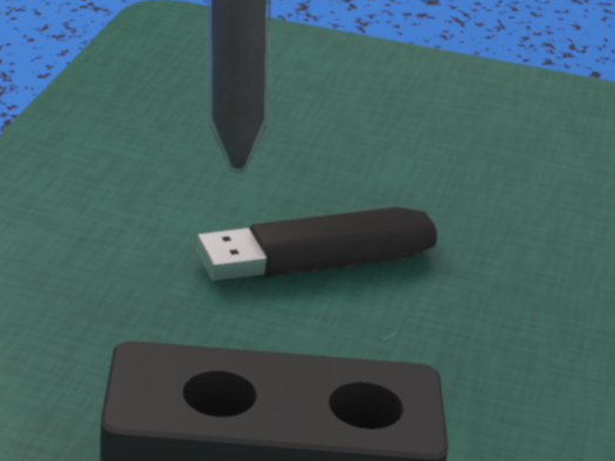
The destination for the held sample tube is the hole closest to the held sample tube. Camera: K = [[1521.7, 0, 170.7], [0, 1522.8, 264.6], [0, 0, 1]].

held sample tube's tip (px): (238, 170)
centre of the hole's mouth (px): (219, 393)
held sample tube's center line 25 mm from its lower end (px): (238, 15)
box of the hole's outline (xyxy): [182, 370, 256, 417]
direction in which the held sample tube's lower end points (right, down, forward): [0.02, 0.83, 0.55]
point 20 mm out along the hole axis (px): (226, 295)
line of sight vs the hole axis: 52 degrees
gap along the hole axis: 44.8 mm
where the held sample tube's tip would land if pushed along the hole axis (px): (220, 405)
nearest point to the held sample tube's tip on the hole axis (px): (236, 159)
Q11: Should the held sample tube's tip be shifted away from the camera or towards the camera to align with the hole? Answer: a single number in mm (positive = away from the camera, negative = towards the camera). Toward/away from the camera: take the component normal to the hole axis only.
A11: 3.0
